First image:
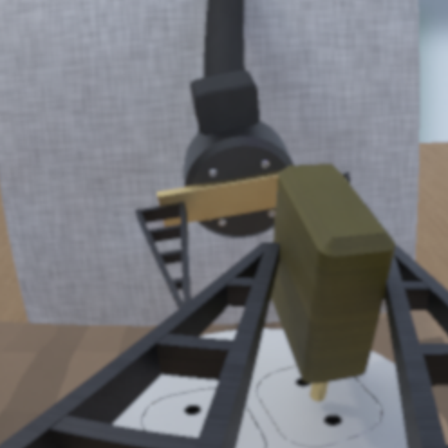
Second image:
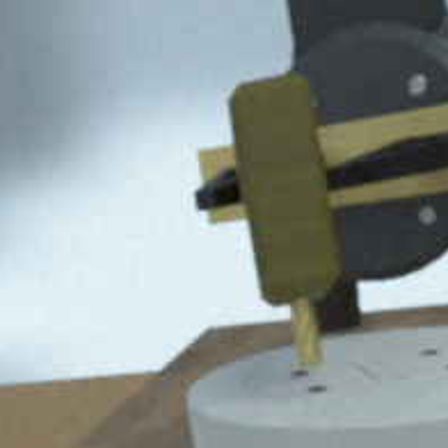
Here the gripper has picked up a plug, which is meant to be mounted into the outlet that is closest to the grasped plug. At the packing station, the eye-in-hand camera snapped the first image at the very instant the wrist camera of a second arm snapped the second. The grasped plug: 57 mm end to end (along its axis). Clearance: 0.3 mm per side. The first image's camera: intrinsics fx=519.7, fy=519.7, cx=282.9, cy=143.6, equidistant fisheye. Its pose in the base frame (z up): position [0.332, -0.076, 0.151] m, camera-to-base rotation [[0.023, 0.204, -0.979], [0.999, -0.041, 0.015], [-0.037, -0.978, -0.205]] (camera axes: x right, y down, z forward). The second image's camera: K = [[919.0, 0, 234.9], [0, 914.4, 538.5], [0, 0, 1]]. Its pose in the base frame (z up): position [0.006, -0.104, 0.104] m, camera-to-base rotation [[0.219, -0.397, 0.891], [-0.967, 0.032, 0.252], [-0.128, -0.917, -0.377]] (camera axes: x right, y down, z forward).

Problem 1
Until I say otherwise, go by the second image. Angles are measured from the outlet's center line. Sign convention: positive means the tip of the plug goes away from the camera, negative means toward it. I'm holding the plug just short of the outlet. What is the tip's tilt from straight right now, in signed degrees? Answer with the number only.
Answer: -12
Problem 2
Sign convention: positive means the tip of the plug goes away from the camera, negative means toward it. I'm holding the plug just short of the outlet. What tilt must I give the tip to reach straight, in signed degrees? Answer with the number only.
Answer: 12
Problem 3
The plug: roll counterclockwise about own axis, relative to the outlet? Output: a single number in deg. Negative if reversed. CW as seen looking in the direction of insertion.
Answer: -8
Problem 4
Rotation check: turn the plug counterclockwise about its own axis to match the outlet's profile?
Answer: yes
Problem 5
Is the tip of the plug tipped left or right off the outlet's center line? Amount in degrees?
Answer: right, 4 degrees
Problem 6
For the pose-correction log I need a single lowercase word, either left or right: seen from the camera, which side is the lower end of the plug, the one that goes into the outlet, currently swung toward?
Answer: right
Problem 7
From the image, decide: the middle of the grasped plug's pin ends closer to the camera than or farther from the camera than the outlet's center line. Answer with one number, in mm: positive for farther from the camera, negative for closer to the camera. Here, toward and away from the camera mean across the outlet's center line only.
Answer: -7
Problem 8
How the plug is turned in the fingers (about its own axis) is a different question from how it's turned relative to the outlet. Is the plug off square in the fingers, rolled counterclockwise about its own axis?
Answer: yes
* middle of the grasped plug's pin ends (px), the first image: [307, 372]
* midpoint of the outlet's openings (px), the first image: [317, 400]
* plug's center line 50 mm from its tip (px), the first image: [329, 223]
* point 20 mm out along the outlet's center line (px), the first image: [317, 342]
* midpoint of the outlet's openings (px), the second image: [308, 381]
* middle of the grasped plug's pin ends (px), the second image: [311, 365]
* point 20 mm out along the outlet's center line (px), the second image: [299, 295]
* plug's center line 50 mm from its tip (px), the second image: [271, 136]
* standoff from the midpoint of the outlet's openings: 5 mm
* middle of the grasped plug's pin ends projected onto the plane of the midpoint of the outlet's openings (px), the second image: [313, 387]
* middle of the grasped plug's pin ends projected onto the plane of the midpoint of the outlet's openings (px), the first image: [307, 386]
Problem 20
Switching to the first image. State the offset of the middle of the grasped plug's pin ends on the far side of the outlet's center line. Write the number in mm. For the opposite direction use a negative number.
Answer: 7
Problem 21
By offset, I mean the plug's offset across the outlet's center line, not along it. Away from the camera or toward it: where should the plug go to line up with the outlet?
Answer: Toward it
